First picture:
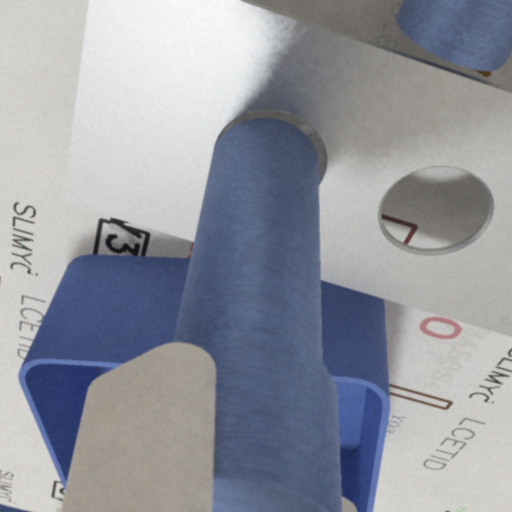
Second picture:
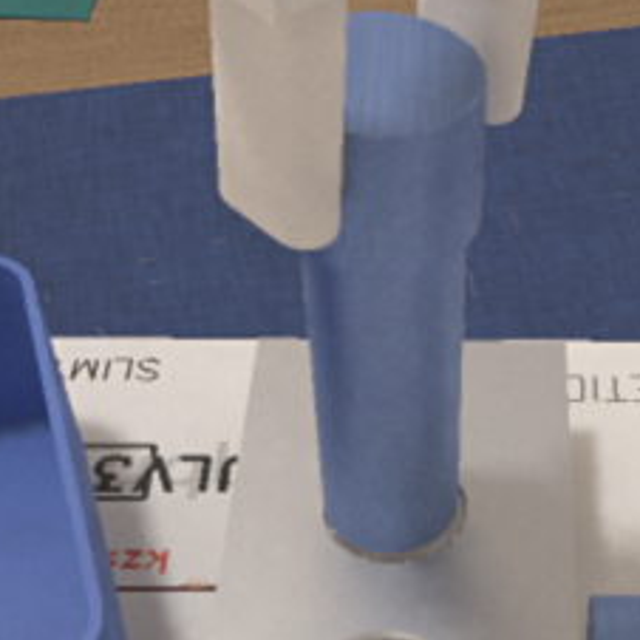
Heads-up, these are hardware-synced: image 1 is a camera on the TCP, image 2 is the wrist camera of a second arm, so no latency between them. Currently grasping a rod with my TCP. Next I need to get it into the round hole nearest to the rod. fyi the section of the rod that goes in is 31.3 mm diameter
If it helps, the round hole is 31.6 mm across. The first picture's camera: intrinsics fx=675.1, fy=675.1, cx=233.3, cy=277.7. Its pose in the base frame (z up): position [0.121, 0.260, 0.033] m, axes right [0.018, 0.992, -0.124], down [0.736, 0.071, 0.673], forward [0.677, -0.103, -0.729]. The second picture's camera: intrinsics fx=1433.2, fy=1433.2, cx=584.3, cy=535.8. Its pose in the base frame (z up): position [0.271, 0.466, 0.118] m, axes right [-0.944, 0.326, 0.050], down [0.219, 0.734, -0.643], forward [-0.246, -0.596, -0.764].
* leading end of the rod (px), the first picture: [264, 166]
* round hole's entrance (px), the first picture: [269, 161]
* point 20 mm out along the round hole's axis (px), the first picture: [263, 201]
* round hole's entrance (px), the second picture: [395, 508]
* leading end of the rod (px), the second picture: [391, 500]
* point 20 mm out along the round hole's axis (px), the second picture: [391, 449]
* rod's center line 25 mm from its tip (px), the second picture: [388, 427]
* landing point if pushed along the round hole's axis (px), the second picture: [391, 505]
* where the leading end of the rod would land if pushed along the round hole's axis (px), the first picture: [265, 162]
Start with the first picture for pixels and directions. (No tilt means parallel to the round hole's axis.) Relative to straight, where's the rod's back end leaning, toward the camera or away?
It's leaning toward the camera.
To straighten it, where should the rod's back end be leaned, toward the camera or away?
It should be leaned away from the camera.
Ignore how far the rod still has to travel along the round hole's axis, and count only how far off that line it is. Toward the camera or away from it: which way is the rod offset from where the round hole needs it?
Away
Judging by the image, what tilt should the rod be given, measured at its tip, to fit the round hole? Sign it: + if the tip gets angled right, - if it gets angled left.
2°
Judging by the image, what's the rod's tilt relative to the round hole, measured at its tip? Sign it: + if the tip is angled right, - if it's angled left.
-2°
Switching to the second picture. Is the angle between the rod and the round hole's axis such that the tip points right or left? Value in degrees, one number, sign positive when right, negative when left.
-2
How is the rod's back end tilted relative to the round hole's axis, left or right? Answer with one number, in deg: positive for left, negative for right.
-2
